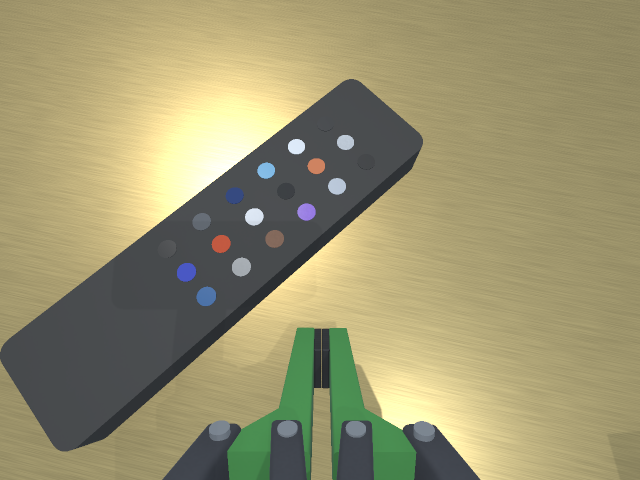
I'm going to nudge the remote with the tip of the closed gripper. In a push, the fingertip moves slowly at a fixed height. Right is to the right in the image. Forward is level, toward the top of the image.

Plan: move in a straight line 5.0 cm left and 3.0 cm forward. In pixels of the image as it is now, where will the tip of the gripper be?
[190, 263]

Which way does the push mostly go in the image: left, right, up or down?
left

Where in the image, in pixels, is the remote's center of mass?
[234, 244]

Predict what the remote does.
It slides, and turns clockwise by about 25° (seen from above).

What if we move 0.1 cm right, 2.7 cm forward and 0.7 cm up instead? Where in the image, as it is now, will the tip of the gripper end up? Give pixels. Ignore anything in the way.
[324, 268]
